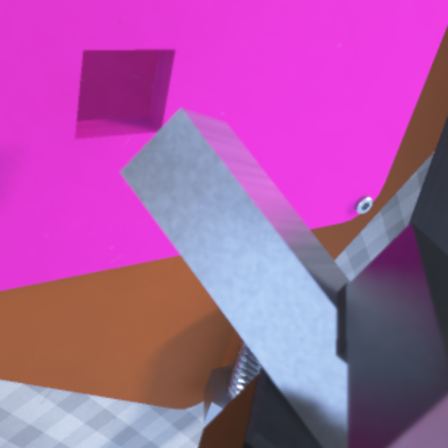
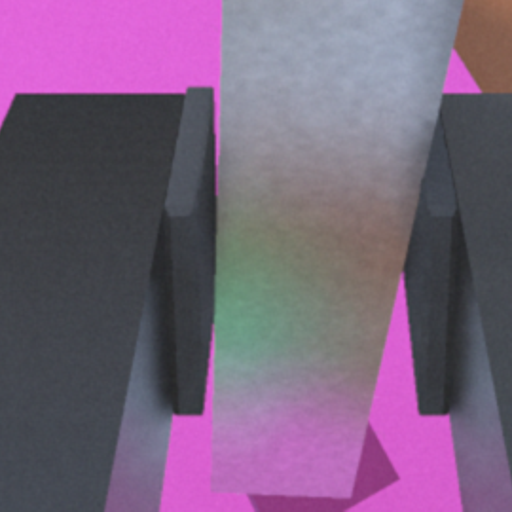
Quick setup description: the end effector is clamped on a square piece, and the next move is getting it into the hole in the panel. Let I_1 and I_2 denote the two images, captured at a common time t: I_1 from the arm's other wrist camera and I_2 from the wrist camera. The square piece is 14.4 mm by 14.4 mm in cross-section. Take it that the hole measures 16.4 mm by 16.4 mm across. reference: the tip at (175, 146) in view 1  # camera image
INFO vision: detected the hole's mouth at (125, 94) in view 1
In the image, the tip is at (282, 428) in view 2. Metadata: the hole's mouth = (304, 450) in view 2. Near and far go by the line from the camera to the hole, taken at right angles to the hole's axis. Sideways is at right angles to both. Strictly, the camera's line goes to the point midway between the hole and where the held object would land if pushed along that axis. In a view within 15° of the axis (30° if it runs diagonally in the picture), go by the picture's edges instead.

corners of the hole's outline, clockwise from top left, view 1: (83, 50), (175, 49), (161, 131), (74, 139)
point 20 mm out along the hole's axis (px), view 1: (180, 159)
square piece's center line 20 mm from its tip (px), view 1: (247, 241)
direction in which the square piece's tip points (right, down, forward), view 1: [-0.60, -0.78, 0.17]
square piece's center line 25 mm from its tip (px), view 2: (296, 315)
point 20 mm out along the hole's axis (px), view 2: (282, 432)
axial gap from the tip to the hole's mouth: 16.6 mm
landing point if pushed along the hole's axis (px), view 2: (300, 444)
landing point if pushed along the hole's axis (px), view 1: (129, 93)

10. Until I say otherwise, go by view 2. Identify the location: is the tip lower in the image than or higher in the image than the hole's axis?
higher

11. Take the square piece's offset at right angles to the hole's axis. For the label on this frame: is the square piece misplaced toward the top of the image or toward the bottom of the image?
Top

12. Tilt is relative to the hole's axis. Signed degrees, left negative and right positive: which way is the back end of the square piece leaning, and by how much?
+9°

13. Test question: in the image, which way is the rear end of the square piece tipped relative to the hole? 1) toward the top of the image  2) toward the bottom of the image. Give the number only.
1

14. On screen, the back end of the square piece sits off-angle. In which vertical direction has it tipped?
Up

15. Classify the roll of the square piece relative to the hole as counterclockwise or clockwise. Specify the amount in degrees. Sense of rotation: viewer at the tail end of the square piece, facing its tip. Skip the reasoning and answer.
clockwise, 29°

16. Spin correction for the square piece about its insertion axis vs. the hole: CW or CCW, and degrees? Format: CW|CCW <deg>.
CCW 29

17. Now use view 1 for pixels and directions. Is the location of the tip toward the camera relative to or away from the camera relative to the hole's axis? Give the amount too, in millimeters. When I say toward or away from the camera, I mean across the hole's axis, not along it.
away, 0.5 mm

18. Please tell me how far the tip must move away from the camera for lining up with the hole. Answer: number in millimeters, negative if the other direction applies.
-0.5
